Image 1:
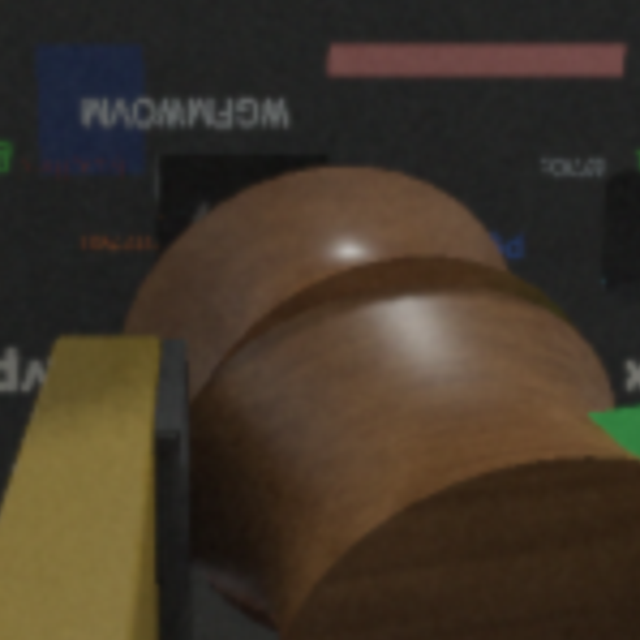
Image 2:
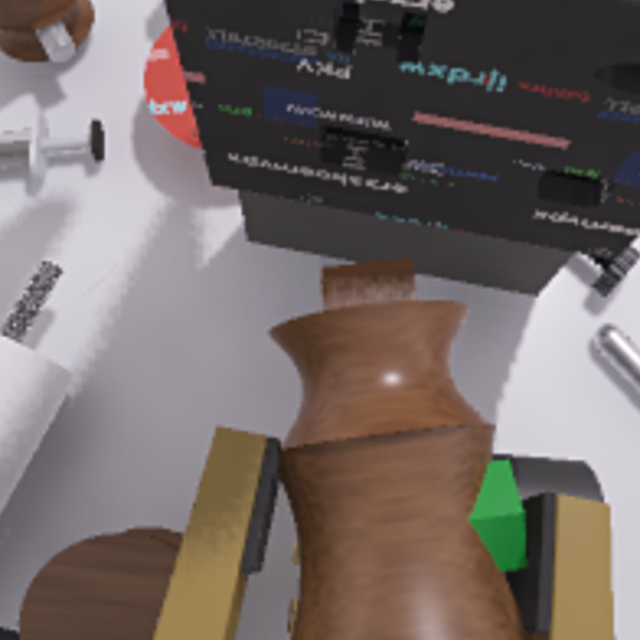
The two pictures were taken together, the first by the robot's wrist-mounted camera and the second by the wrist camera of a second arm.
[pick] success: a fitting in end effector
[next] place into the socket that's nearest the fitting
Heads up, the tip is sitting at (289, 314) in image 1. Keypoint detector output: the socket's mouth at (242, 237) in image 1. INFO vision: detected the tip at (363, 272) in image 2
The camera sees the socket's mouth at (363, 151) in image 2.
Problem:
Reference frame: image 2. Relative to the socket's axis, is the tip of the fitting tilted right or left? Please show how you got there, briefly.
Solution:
Tip at (363, 272)
30 mm back along its center line: (391, 504)
If it were straight, that would be at (322, 501)
The difference has a component of 69.1 px right
At about 7.91 px/mm, that's 69.1 / 7.91 = 8.7 mm
Its back end leans asin(8.7 / 30) = 17° that way, so its tip points left
So: left
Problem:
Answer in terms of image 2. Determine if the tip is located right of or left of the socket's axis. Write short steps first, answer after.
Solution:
Tip at (363, 272), socket at (363, 151)
Gap along the axis ≈ 19.5 mm
Pushed straight in, it lands at (385, 152)
Its miss has a component of 22.0 px right
Scale that way ≈ 6.41 px/mm
Offset = 22.0 / 6.41 = 3.4 mm
So: right
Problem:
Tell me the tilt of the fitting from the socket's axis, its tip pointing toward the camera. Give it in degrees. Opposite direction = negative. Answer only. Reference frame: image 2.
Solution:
+4
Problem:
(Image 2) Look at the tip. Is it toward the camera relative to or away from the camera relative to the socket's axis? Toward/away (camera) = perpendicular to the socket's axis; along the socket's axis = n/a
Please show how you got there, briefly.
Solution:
Image 2: tip at (363, 272), socket at (363, 151)
Image 1: tip at (289, 314), socket at (242, 237)
Let g be the gap along the axis, d the offset away from image 2's camera, and s the offset to the right in image 2
s ≈ 3.4 mm
In image 2 it looks 17.0 mm out along the axis: 0.9 g + 0.44 d - 0.01 s = 17.0
In image 1 it looks 5.3 mm out along the axis: 0.33 g + 0.94 d - 0.02 s = 5.3
Solving: g = 19.5 mm, d = -1.1 mm
So: toward
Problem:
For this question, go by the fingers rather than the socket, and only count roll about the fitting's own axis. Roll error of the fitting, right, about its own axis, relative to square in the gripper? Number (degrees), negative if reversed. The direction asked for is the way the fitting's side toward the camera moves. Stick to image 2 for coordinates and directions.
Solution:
+1
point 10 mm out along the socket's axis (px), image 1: (241, 282)
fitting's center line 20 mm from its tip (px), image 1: (382, 441)
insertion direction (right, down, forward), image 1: [0.00, -0.37, 0.93]
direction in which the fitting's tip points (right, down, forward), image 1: [-0.29, -0.42, 0.86]
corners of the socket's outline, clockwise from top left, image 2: (322, 124), (408, 140), (400, 176), (321, 161)
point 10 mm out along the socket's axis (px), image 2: (351, 210)
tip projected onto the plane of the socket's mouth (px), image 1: (287, 223)
